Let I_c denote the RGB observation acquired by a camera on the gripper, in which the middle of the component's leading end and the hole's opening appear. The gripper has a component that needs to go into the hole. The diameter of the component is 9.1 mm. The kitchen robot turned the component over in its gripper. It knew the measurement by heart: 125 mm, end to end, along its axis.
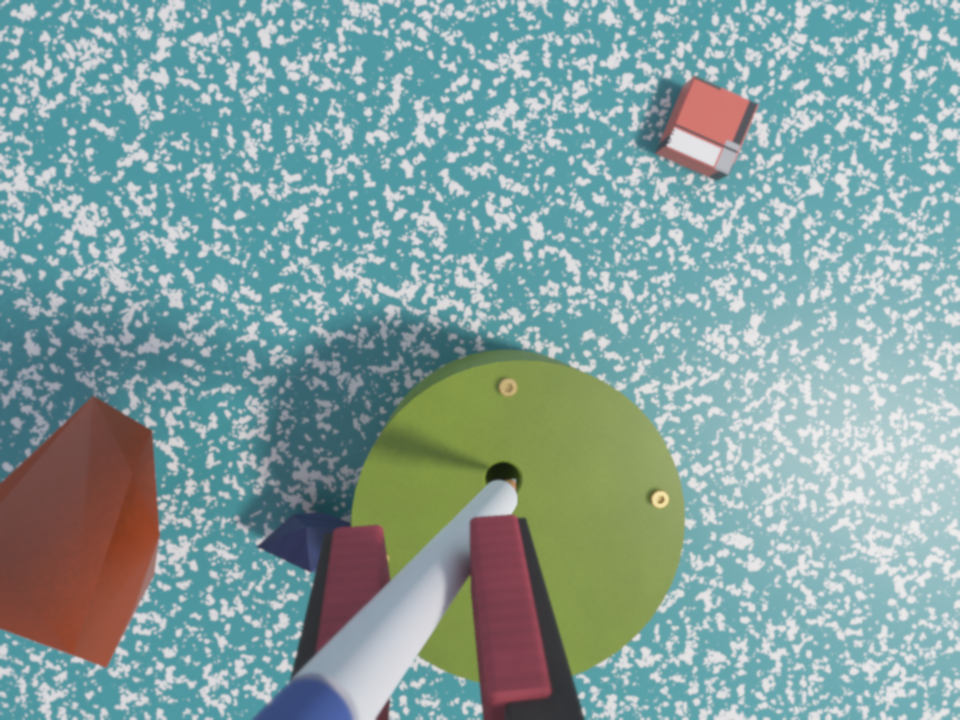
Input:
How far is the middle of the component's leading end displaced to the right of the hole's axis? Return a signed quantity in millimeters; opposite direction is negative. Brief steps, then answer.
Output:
Leading end at (514, 480), hole at (502, 479)
Gap along the axis ≈ 5.3 mm
Pushed straight in, it lands at (512, 475)
Its miss has a component of 10.5 px right
Scale that way ≈ 3.31 px/mm
Offset = 10.5 / 3.31 = 3.2 mm
Final answer: 3.2
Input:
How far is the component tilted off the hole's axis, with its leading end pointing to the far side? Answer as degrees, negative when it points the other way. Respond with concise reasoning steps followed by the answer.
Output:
Leading end at (514, 480)
50 mm back along its center line: (472, 530)
If it were straight, that would be at (540, 553)
The difference has a component of 38.1 px to the near side
At about 4.7 px/mm, that's 38.1 / 4.7 = 8.1 mm
Its rear end leans asin(8.1 / 50) = 9° that way, so its leading end points to the far side
Final answer: 9
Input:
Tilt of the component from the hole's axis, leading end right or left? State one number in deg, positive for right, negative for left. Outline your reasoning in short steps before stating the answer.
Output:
Leading end at (514, 480)
50 mm back along its center line: (472, 530)
If it were straight, that would be at (540, 553)
The difference has a component of 57.9 px left
At about 4.87 px/mm, that's 57.9 / 4.87 = 11.9 mm
Its rear end leans asin(11.9 / 50) = 14° that way, so its leading end points right
Final answer: 14
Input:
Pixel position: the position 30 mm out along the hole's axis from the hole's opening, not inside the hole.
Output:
(513, 515)
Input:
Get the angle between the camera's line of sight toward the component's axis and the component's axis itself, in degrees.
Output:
16 degrees
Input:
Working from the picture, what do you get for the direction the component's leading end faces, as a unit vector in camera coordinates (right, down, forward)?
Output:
[0.23, 0.00, 0.97]
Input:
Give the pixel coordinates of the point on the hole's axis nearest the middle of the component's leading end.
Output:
(504, 485)
